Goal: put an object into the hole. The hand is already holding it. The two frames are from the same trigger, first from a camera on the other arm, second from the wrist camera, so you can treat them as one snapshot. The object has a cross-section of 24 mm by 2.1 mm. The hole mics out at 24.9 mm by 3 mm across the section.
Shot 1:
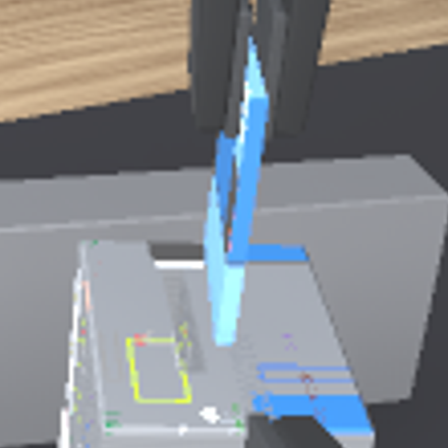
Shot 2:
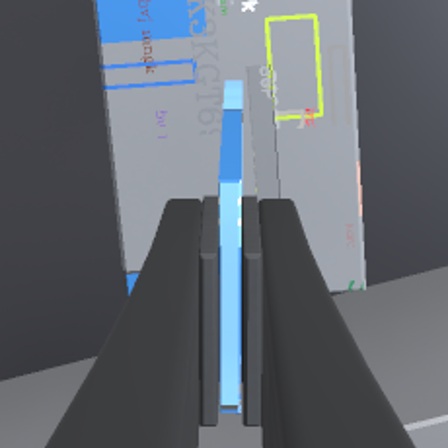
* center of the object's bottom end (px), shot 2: (233, 173)
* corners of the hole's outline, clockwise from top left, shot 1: (160, 266), (182, 266), (207, 372), (182, 372)
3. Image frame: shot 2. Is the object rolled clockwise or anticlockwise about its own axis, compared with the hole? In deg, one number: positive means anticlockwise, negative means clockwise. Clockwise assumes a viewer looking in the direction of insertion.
-4
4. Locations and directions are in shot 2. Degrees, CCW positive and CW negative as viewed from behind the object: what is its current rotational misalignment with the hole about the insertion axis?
-4°
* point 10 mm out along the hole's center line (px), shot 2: (267, 191)
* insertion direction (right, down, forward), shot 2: [0.01, -0.23, 0.97]
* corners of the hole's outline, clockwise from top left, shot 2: (246, 66), (270, 64), (283, 248), (260, 250)
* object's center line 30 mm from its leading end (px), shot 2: (230, 290)
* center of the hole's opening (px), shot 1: (182, 316)
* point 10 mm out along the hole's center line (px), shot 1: (191, 247)
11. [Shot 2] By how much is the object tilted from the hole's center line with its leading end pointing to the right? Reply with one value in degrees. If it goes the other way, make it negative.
0
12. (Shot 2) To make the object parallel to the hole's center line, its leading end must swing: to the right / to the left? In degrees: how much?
0 degrees
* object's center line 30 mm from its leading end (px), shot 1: (247, 71)
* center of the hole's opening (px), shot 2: (265, 159)
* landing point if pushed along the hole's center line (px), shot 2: (233, 163)
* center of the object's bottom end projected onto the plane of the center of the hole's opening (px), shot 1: (214, 316)
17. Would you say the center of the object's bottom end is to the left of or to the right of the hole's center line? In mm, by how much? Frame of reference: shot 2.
left, 4.1 mm
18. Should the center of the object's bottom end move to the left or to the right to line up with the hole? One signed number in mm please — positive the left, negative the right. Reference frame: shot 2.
-4.1
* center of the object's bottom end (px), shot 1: (217, 292)
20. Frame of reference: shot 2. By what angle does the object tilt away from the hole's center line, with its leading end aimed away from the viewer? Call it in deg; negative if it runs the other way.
1
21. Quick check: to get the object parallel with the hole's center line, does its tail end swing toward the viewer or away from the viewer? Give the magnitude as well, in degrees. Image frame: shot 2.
away, 1 degree
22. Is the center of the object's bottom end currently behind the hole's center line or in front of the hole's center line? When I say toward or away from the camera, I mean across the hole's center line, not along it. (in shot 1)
behind
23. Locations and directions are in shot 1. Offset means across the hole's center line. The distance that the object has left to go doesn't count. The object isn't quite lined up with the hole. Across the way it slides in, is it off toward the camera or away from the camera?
away
